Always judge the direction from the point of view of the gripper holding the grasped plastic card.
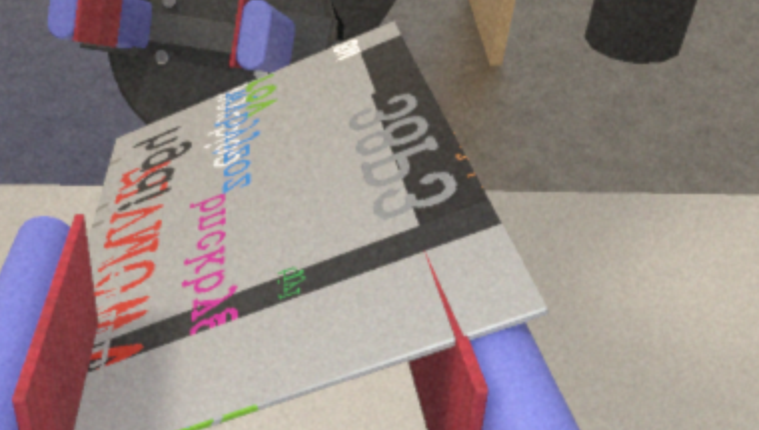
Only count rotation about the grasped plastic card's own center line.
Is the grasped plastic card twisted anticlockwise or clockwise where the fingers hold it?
Anticlockwise
